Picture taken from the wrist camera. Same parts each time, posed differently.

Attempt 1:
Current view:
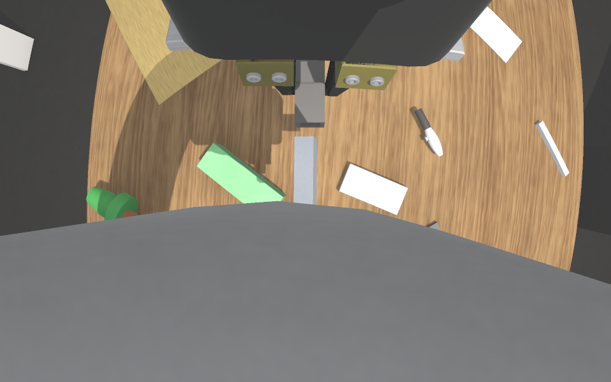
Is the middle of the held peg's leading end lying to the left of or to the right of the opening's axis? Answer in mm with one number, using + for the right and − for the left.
-2
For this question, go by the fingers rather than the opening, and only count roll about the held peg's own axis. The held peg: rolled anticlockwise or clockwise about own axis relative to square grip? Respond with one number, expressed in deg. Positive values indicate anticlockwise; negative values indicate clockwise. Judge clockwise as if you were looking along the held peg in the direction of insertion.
11

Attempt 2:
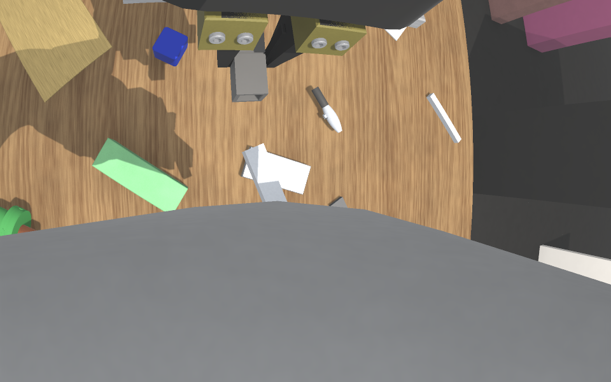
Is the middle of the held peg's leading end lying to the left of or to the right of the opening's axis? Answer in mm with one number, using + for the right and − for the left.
0
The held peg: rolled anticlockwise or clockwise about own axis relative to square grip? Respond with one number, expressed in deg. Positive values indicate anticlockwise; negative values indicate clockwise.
-21

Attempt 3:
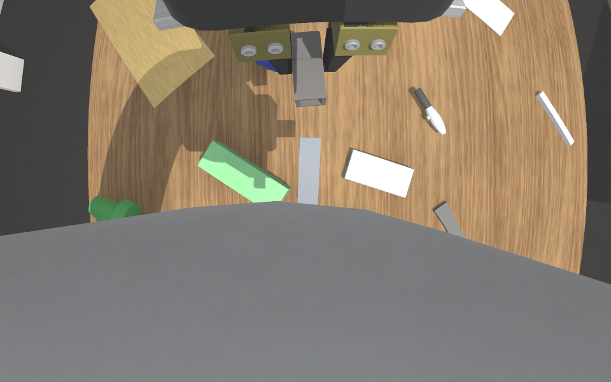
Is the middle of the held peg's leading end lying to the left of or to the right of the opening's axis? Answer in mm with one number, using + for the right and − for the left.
-1
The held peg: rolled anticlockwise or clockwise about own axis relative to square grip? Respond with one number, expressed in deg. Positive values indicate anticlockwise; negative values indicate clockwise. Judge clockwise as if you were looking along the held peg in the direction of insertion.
0

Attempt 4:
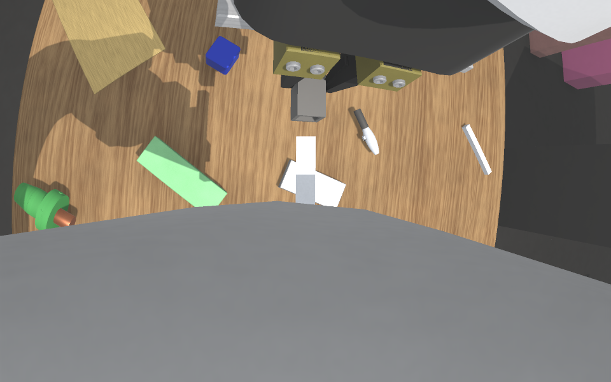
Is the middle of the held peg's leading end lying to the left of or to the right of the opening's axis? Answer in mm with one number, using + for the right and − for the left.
-1
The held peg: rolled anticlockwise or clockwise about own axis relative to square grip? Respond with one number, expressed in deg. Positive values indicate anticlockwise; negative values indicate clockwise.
0

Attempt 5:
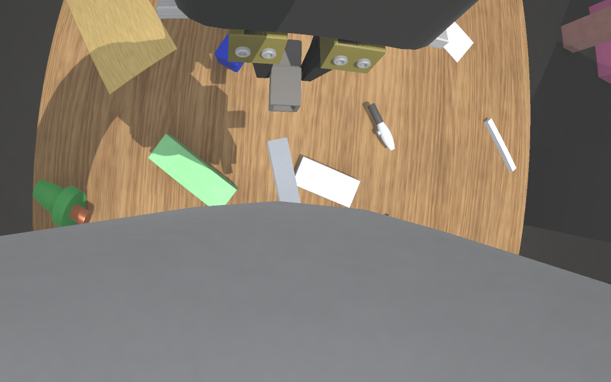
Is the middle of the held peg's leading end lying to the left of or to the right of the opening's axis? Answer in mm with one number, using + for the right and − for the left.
-3
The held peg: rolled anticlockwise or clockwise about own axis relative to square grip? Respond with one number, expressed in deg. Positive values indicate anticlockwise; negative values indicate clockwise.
-11

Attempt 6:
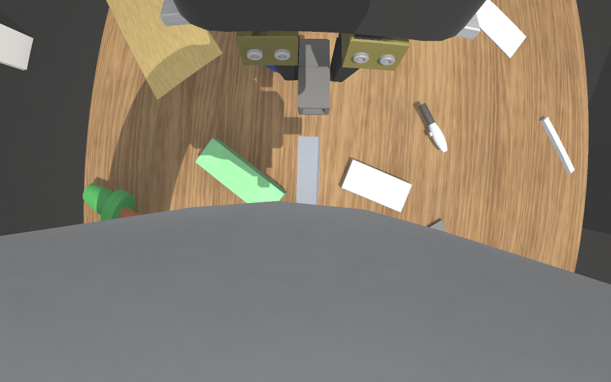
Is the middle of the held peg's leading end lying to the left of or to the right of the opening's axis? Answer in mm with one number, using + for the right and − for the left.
-2
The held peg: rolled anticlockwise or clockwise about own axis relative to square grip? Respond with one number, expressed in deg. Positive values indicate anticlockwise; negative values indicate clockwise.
7
